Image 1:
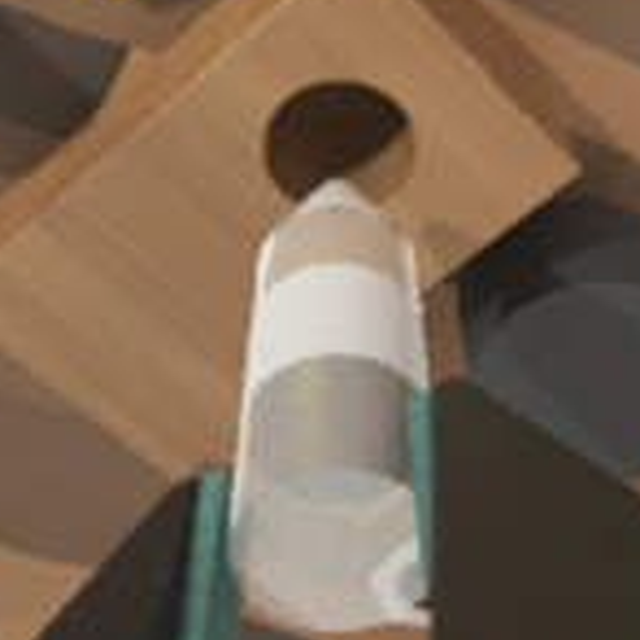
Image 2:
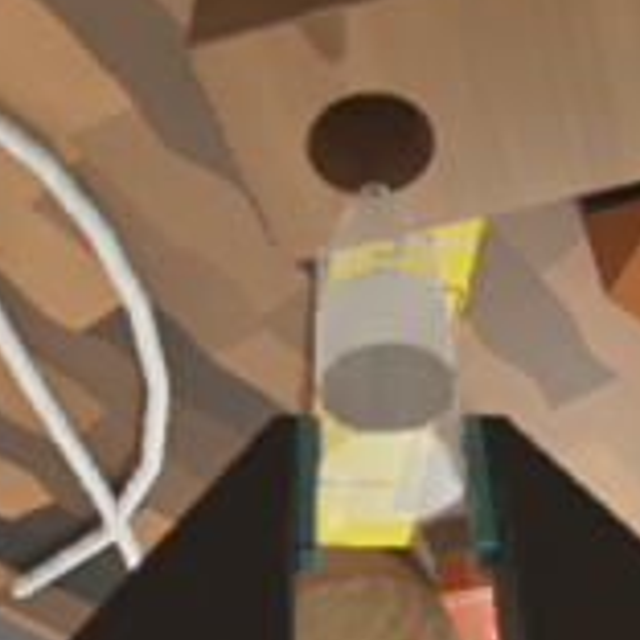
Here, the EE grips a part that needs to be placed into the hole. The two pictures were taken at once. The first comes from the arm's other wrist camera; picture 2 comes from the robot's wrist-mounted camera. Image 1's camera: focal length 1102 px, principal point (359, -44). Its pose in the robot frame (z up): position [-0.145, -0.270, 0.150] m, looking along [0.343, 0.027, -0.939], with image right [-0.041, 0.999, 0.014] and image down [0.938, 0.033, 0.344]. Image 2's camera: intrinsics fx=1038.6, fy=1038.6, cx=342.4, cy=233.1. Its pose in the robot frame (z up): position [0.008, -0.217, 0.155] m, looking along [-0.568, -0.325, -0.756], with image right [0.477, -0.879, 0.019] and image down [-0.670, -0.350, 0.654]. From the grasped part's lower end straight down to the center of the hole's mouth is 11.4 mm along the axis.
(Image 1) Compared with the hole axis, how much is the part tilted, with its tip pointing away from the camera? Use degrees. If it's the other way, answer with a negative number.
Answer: 0
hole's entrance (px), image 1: (339, 149)
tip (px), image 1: (337, 194)
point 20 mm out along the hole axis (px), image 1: (339, 239)
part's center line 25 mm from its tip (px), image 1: (337, 334)
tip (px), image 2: (373, 194)
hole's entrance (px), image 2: (370, 146)
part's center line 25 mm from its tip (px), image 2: (381, 315)
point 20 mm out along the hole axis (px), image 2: (376, 230)
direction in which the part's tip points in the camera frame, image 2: [-0.02, -0.65, 0.76]
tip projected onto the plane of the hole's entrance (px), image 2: (370, 148)
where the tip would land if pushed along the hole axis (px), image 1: (338, 146)
